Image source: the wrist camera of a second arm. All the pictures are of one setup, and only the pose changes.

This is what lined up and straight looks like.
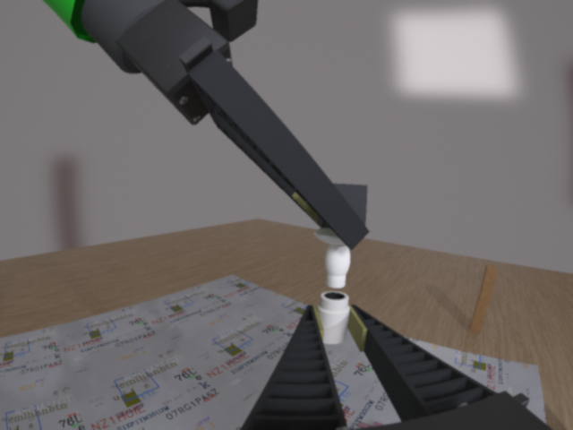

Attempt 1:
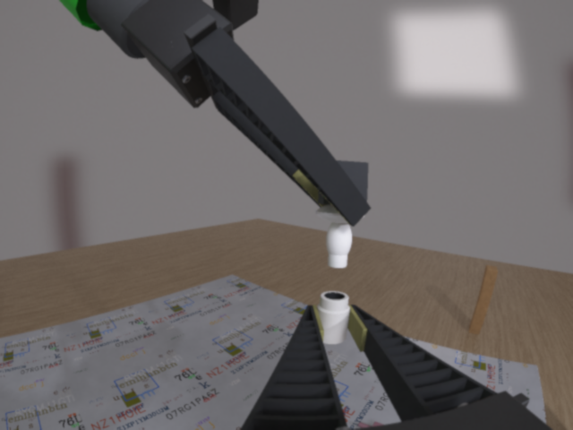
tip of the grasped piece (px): (337,265)
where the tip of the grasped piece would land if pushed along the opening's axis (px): (334,295)
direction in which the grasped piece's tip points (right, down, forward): [-0.04, 1.00, 0.07]

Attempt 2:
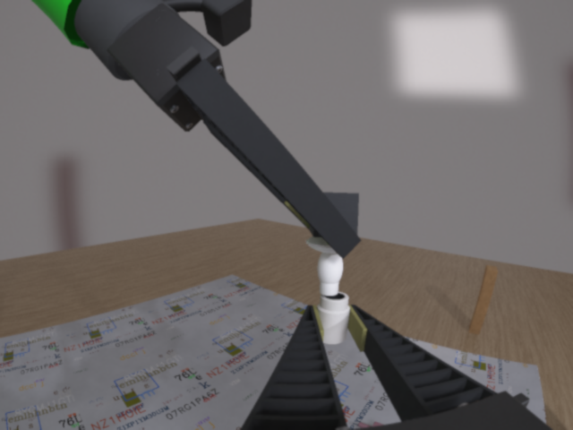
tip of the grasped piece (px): (328,292)
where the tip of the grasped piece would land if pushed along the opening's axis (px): (328,296)
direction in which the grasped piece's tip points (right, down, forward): [-0.02, 1.00, 0.08]

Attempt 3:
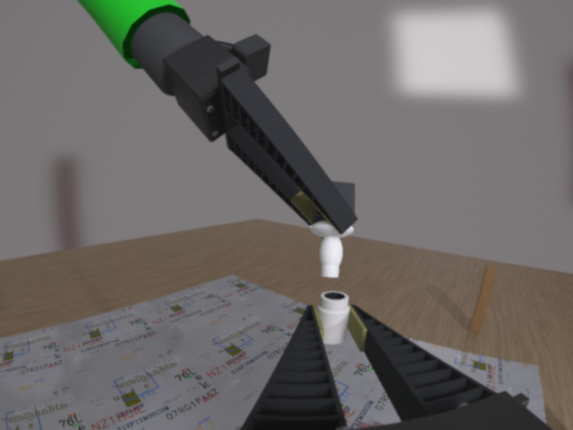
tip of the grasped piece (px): (329,277)
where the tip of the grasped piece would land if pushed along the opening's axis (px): (328,290)
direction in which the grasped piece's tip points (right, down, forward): [-0.07, 0.97, -0.23]

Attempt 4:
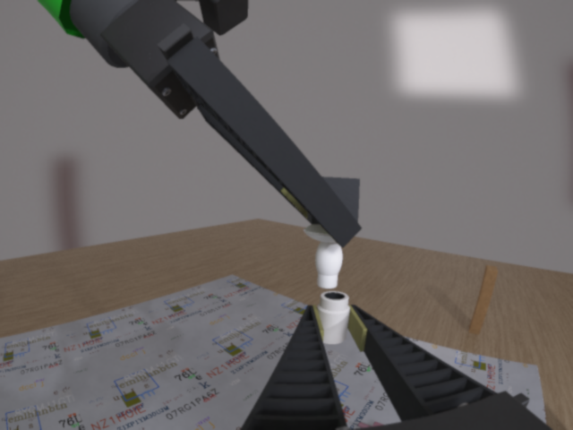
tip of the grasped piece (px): (327,285)
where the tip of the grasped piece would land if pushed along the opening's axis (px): (325,300)
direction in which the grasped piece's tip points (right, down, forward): [-0.03, 1.00, 0.07]

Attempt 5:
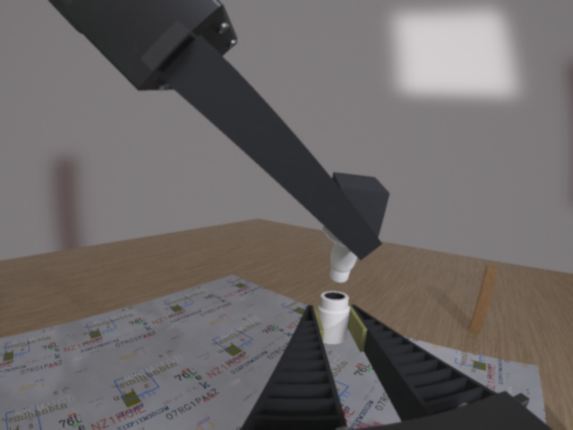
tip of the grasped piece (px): (338,276)
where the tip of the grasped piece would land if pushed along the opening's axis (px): (337,295)
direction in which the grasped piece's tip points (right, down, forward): [-0.09, 0.90, 0.43]

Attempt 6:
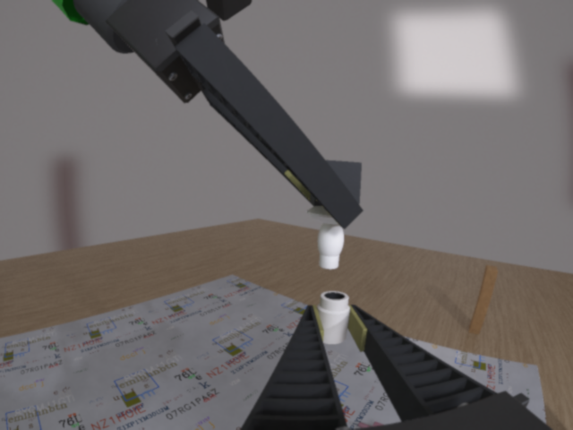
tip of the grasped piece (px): (328,266)
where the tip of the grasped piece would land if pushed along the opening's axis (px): (326,296)
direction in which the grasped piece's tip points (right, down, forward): [-0.04, 0.99, 0.13]

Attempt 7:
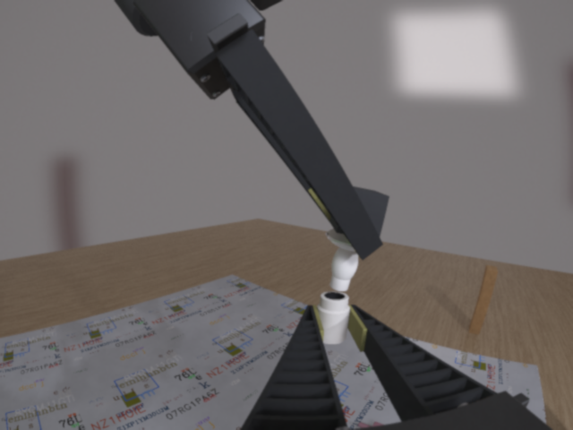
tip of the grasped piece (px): (338,287)
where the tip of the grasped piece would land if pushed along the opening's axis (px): (337,296)
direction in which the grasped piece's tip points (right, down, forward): [-0.17, 0.96, 0.21]
